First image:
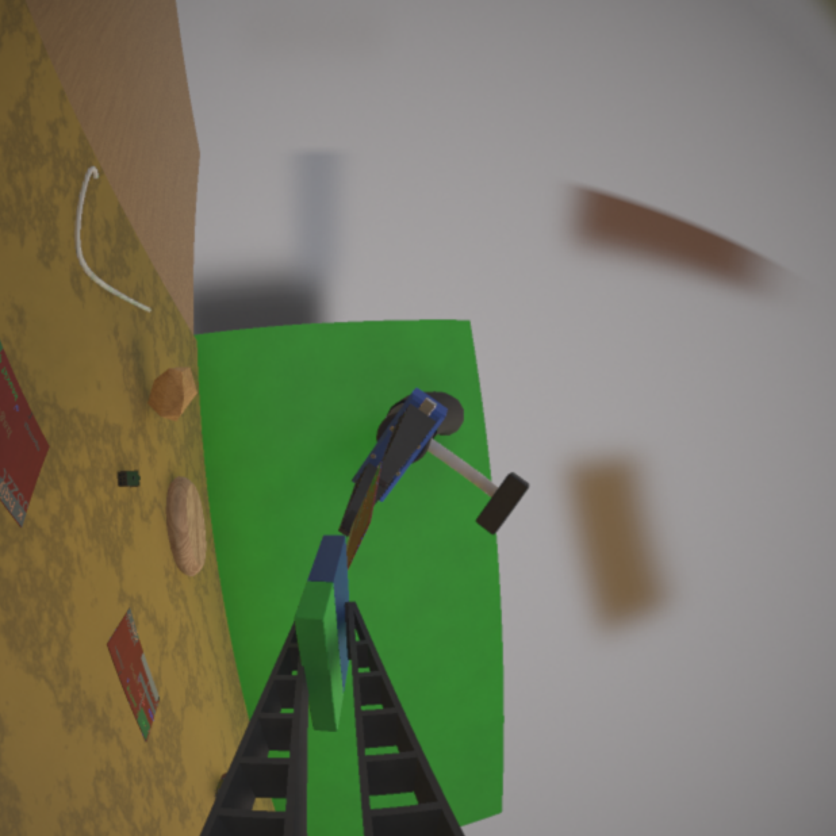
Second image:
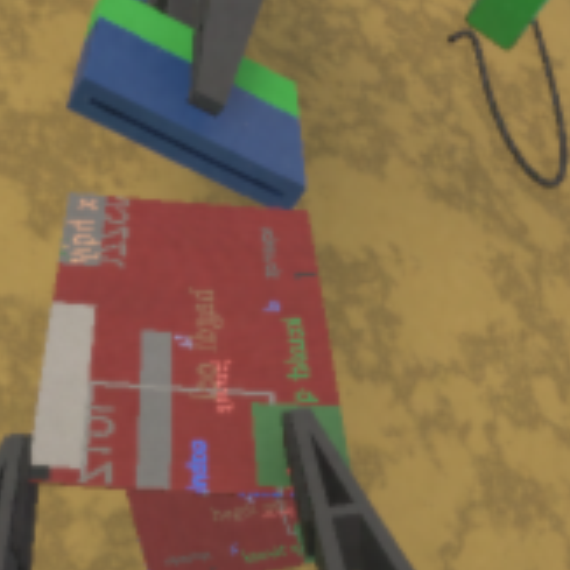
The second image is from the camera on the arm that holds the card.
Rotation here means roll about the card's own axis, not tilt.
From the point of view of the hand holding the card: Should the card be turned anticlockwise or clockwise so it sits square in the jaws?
Anticlockwise

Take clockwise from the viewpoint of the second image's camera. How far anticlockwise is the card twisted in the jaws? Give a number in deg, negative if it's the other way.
-10

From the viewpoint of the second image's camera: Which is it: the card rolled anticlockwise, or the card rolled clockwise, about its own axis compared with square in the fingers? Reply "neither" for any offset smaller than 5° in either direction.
Clockwise

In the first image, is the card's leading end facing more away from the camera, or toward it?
Toward
